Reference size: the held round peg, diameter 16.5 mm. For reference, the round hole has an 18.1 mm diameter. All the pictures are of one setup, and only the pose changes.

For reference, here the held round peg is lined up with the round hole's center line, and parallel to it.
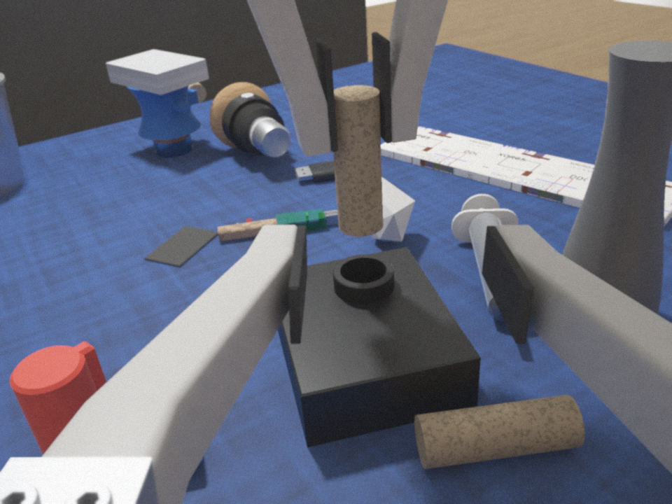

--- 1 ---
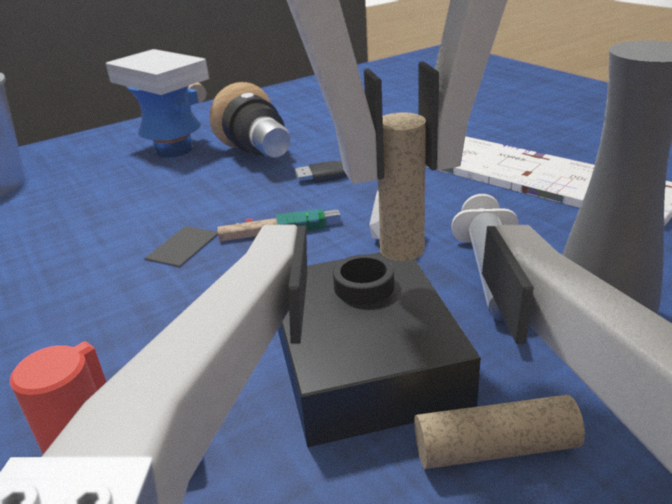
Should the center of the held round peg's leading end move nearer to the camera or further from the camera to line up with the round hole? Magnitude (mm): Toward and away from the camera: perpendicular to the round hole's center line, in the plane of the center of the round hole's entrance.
2 mm further
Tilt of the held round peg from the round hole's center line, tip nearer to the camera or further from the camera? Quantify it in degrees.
0.0°
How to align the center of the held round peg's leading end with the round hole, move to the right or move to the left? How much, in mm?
15 mm left

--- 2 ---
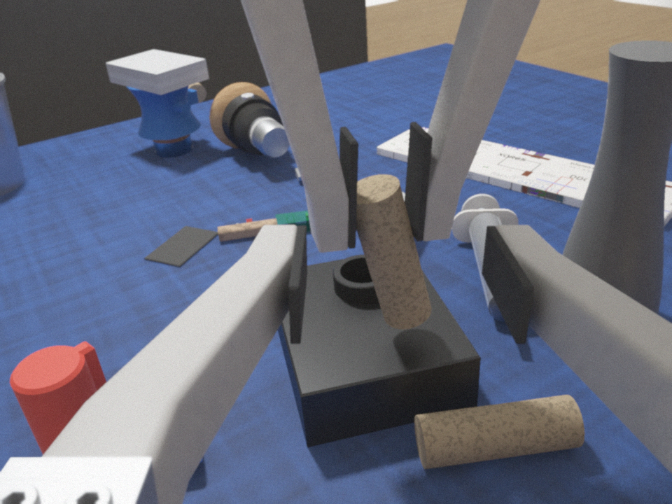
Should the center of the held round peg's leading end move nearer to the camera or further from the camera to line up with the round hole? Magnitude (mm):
30 mm further
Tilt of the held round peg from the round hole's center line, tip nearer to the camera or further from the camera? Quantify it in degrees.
3.4° further
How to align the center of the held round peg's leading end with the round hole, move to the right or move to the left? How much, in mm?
16 mm left
